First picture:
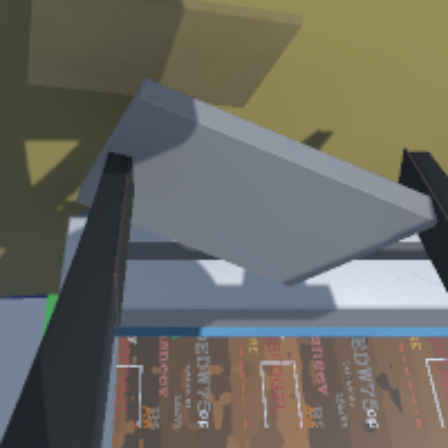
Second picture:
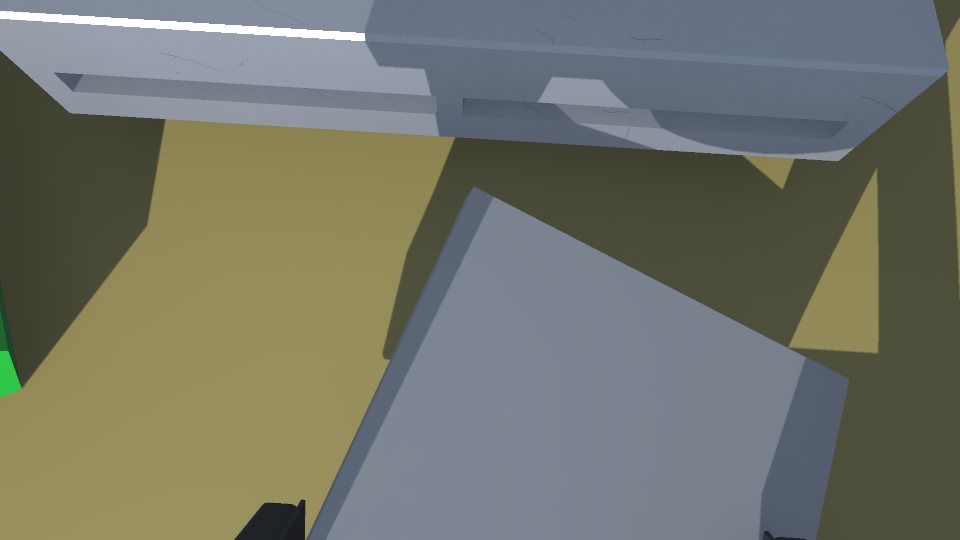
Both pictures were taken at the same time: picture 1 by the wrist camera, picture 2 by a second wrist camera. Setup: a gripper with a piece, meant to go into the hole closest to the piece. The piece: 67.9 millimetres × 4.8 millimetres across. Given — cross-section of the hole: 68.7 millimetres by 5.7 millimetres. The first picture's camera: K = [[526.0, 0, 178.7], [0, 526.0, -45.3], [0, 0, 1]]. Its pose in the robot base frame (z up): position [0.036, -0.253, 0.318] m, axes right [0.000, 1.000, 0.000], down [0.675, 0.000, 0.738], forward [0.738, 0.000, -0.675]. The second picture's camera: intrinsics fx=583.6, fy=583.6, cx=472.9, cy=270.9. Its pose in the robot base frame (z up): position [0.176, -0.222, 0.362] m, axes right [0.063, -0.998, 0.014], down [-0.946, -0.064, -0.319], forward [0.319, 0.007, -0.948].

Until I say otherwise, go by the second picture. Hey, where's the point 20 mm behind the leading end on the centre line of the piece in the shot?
(622, 409)
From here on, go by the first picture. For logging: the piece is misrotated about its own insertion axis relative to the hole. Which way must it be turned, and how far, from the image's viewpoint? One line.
counterclockwise 14.5 degrees
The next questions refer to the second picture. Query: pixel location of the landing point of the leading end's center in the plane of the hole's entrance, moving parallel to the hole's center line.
(654, 105)
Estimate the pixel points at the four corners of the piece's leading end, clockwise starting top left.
(474, 185), (849, 378), (825, 379), (466, 196)
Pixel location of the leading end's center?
(662, 289)
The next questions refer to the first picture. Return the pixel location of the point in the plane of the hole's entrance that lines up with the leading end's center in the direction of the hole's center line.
(185, 264)
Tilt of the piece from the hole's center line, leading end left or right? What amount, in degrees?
19.1° left
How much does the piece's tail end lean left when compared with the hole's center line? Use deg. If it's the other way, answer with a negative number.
-19.1
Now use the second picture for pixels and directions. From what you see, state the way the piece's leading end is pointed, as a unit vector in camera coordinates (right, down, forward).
[0.39, -0.87, 0.30]
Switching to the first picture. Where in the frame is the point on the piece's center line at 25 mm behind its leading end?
(218, 210)
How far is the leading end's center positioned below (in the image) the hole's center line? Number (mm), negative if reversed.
4
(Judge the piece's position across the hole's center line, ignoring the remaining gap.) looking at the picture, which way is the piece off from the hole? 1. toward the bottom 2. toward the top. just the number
1
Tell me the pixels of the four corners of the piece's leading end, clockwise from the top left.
(81, 185), (291, 269), (289, 286), (75, 201)
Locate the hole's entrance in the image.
(183, 250)
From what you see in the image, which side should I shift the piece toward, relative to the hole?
The left
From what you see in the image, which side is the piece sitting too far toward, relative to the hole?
The right
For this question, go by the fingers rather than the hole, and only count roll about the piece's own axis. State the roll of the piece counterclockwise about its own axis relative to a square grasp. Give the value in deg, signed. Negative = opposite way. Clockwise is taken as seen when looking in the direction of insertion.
-14.5
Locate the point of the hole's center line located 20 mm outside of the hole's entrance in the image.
(183, 234)
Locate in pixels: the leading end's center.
(186, 236)
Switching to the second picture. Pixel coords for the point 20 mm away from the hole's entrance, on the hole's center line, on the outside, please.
(655, 219)
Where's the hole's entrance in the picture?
(651, 118)
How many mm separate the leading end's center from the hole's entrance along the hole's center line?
34 mm
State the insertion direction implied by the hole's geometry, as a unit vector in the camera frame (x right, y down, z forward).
[0.06, -0.95, 0.32]
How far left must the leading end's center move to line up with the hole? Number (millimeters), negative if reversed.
1
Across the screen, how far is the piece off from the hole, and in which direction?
1 mm to the right
